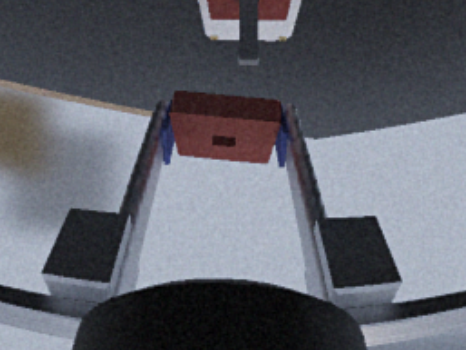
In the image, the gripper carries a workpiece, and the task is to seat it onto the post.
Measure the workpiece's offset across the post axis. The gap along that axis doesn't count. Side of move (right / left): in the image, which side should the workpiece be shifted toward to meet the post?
Right
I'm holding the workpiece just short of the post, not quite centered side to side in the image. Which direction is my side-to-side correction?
Rightward.
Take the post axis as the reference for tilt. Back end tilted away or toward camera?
toward
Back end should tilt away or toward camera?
away
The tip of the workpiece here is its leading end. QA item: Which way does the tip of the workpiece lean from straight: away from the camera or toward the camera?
The tip leans 17° away from the camera.
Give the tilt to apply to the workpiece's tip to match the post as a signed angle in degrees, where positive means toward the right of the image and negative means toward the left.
-4°
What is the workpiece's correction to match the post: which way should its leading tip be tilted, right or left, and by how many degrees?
Left, 4 degrees
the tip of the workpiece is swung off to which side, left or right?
right
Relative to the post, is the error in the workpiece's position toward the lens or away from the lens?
Toward the lens
